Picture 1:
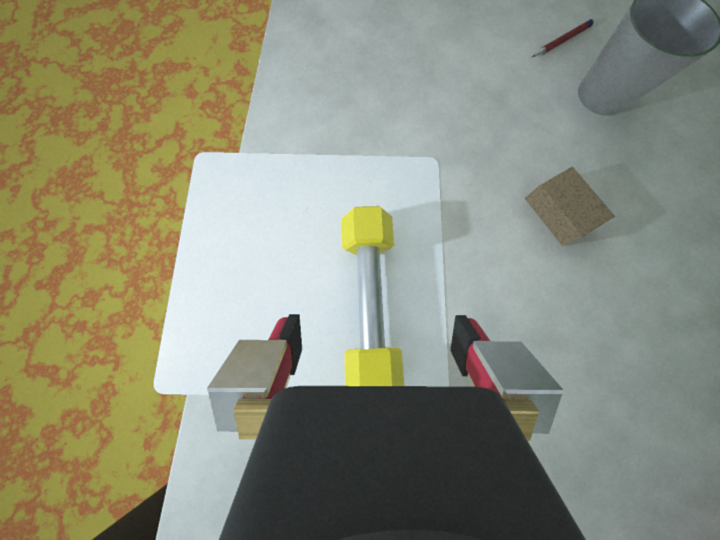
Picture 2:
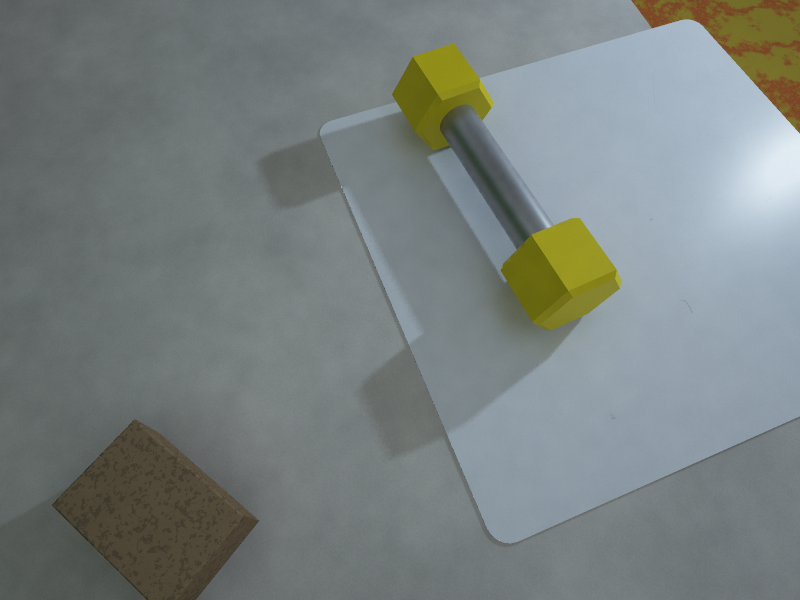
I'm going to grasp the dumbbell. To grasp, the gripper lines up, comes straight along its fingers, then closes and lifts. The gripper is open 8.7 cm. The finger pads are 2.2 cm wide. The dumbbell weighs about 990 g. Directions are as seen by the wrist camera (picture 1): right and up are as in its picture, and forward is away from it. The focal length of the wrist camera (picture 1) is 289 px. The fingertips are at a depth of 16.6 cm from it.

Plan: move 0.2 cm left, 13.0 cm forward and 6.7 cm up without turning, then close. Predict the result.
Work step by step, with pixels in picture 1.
Open fingertips: [324, 240] and [409, 240]
Their height above the table: 3.1 cm
Way in: clear.
The fingers overlap it by 1.6 cm from their tips.
They meet a corner or a slope.
That's too steep for friction to hold.
Answer: It slips out of the fingers as they lift.

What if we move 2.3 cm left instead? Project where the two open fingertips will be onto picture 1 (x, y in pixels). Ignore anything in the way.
[262, 332] and [413, 333]

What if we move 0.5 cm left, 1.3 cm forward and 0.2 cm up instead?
[298, 324] and [437, 325]

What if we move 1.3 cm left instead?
[279, 332] and [430, 333]

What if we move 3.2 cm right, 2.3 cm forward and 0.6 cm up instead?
[357, 315] and [489, 316]

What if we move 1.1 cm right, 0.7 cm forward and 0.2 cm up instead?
[321, 326] and [466, 327]

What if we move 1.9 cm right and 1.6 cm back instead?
[332, 338] and [498, 339]
